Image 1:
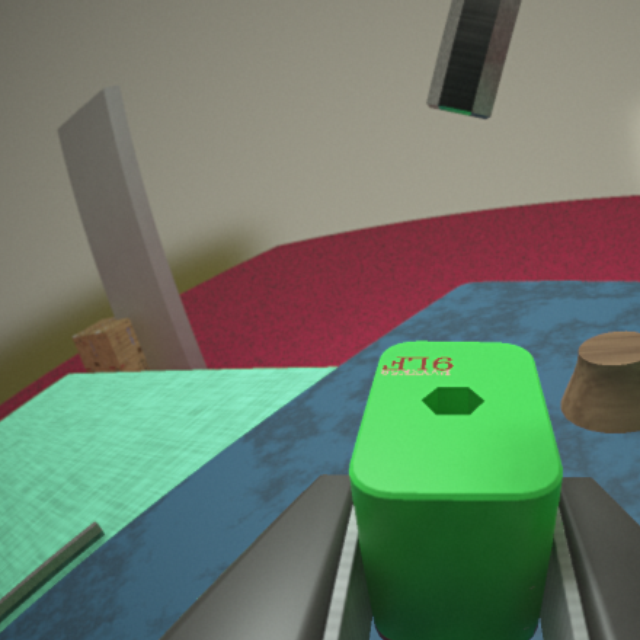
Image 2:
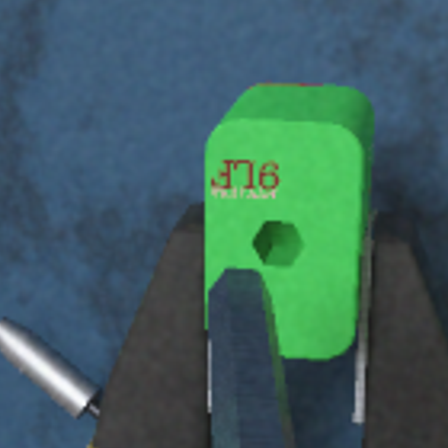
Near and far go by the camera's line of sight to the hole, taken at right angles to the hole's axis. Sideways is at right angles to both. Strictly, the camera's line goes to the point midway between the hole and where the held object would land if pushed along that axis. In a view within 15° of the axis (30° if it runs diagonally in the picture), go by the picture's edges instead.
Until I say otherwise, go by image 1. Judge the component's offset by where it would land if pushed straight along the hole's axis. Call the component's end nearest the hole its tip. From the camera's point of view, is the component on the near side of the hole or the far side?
The far side.
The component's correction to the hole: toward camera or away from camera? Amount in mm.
Toward camera, 5.5 mm.
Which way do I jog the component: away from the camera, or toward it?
toward
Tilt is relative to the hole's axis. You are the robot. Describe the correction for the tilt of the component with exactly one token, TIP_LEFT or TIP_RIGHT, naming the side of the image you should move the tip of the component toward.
TIP_RIGHT
